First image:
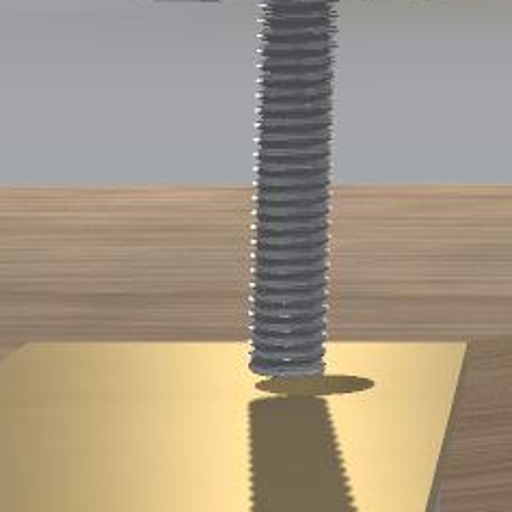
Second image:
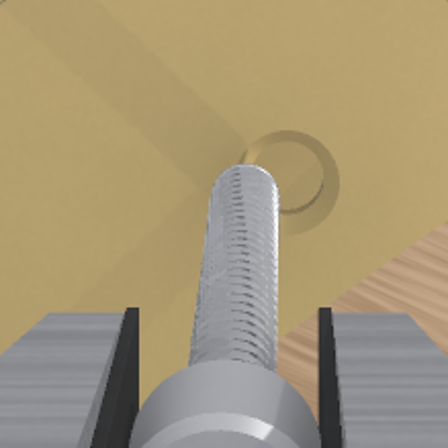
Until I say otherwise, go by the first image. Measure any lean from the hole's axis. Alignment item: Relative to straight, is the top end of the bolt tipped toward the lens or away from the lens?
The top end is tipped 3.2° toward the lens.
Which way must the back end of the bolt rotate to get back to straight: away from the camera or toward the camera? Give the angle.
Away from the camera, 3.2°
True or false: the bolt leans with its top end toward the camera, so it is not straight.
True
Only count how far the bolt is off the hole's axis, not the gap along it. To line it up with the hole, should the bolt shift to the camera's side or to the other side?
the other side
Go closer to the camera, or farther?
Farther.
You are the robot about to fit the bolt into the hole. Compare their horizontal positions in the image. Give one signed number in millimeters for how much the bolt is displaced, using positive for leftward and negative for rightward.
+2.8 mm
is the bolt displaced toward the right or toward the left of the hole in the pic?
toward the left
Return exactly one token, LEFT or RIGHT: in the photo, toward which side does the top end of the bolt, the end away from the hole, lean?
RIGHT
